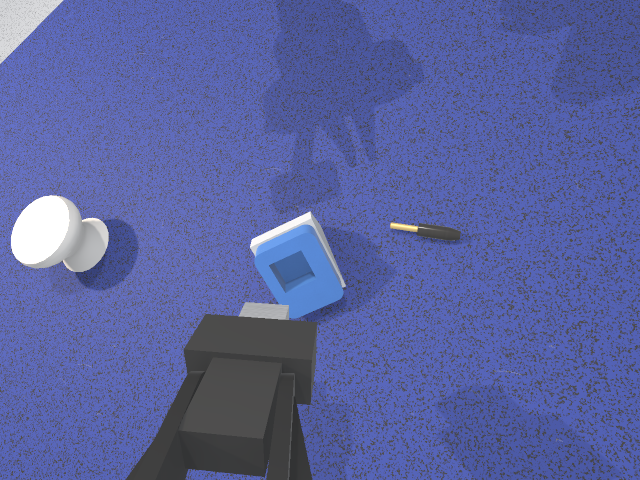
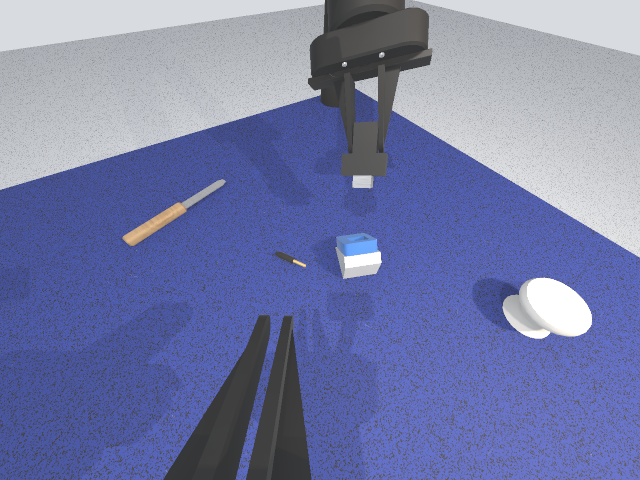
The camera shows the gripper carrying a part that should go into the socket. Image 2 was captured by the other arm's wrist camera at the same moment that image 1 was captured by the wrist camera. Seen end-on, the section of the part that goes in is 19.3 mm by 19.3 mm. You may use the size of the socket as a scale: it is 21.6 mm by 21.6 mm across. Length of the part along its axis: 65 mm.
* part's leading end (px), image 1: [268, 321]
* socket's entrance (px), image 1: [293, 272]
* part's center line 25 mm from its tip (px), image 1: [254, 359]
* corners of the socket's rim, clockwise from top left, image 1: [268, 265], [301, 250], [316, 279], [285, 293]
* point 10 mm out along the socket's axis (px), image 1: [293, 280]
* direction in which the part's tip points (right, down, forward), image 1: [0.09, -0.42, 0.90]
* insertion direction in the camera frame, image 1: [-0.06, -0.41, 0.91]
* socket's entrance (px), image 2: [357, 238]
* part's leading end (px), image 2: [362, 187]
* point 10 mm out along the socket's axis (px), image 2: [357, 230]
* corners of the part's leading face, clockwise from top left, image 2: [352, 187], [356, 187], [372, 188], [369, 188]
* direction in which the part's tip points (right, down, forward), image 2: [-0.03, 0.97, 0.24]
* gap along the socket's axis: 5.86 cm
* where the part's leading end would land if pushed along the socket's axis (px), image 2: [366, 239]
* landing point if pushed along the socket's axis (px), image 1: [273, 262]
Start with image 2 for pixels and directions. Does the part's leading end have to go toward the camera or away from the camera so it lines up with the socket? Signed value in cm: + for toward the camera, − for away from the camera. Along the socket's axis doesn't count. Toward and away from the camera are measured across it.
-0.84
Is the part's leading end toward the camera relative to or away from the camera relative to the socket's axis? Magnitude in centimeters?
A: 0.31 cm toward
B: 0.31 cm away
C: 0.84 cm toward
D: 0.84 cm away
C
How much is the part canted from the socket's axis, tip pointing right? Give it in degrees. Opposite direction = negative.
-9
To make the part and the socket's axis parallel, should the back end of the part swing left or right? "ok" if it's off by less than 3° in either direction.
left
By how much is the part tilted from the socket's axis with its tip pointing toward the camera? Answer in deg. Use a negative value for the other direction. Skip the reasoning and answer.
-1
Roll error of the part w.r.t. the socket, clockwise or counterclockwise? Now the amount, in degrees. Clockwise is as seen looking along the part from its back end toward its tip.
27° clockwise
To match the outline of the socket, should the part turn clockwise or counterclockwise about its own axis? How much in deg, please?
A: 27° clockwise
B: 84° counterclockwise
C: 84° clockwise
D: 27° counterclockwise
D
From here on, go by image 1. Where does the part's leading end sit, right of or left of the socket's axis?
left
